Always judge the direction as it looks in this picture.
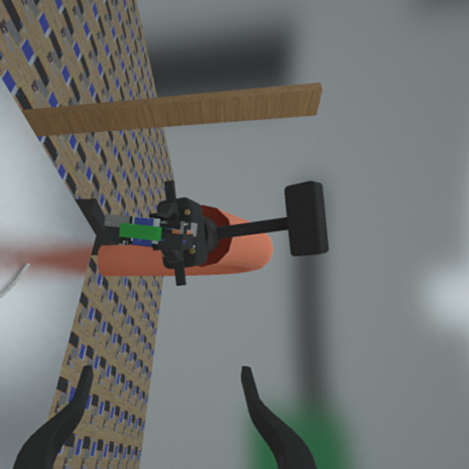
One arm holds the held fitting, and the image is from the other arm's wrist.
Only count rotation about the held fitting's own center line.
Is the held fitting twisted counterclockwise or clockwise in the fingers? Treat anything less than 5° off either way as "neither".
clockwise
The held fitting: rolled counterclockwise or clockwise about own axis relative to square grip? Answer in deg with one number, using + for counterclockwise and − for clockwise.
-13
